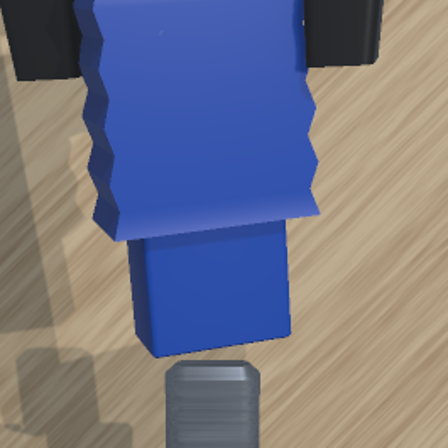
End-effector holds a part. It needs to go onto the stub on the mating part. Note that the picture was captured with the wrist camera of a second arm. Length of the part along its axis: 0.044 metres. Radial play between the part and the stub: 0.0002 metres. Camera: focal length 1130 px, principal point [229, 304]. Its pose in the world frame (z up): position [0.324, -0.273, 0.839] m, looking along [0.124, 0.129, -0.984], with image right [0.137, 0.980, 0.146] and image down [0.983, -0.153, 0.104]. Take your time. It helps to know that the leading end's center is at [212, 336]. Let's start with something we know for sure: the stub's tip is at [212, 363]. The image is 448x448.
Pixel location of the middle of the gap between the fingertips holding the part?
[196, 69]
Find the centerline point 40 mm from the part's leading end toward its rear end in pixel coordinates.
[189, 8]
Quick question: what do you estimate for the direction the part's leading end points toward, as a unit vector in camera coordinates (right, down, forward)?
[0.06, 0.96, 0.29]
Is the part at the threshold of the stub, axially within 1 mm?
no
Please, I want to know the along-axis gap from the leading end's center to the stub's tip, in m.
0.0073 m
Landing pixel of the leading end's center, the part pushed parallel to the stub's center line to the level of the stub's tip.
[212, 390]
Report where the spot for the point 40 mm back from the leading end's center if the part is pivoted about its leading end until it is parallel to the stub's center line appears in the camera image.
[212, 7]
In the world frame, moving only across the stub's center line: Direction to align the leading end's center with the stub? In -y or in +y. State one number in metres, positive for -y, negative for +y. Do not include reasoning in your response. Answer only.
-0.0016
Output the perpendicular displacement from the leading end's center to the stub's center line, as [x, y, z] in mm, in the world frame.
[-1.6, 1.6, -10.6]
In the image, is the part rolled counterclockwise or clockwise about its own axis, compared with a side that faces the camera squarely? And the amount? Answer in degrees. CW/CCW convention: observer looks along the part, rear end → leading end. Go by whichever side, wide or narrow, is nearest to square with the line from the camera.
counterclockwise, 15°
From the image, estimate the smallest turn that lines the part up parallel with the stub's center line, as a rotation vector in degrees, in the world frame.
[-1, 0, -4]
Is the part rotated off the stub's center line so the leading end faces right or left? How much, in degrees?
right, 4°
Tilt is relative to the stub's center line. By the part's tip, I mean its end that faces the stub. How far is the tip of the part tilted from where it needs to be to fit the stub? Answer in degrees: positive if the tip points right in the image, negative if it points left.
+4°
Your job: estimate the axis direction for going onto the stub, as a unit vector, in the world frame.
[0.98, -0.12, -0.17]
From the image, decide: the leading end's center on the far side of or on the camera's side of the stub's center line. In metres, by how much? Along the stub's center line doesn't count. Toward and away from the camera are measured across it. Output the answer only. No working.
camera's side, 0.0108 m
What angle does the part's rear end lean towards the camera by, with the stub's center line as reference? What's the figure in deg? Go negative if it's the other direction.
1
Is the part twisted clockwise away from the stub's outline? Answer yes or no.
No
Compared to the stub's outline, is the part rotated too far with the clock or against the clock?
against
